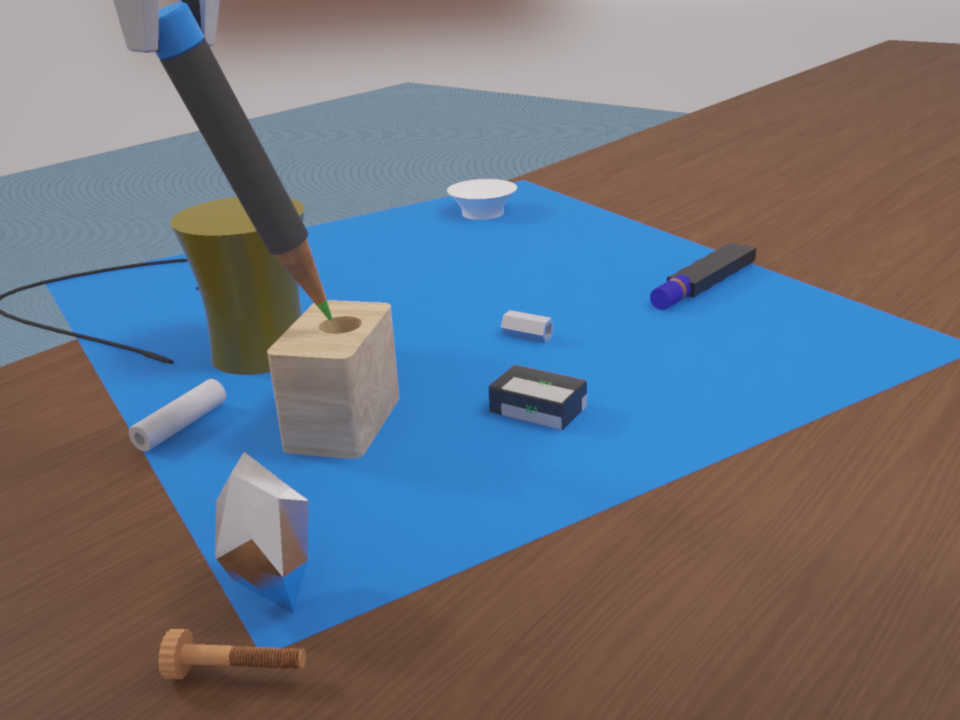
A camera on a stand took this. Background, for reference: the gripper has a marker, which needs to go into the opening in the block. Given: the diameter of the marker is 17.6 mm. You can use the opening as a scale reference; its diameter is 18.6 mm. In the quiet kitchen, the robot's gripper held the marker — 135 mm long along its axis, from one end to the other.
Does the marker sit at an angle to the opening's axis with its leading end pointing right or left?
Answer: Right
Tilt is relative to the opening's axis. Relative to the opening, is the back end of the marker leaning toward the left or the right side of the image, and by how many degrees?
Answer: Toward the left side, 19 degrees
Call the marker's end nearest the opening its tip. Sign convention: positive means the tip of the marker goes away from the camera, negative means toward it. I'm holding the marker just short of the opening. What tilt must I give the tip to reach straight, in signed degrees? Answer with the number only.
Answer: -7
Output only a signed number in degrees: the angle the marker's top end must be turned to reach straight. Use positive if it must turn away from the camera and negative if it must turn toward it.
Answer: 7
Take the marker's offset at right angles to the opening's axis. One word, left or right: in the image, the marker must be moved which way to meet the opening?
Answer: right
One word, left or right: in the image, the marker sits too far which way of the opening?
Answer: left
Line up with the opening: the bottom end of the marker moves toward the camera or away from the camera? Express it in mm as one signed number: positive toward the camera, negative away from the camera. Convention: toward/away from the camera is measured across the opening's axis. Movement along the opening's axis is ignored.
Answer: -4
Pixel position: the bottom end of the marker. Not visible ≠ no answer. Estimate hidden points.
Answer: [330, 319]
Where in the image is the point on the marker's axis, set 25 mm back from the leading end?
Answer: [304, 271]
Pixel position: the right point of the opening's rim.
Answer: [362, 322]
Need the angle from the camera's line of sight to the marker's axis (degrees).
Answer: 62 degrees
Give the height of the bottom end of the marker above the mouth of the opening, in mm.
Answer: 5 mm
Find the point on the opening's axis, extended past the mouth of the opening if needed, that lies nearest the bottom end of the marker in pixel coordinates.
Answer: [339, 315]
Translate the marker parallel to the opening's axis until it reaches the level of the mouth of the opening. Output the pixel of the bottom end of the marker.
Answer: [332, 329]
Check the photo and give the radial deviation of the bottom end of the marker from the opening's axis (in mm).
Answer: 5 mm
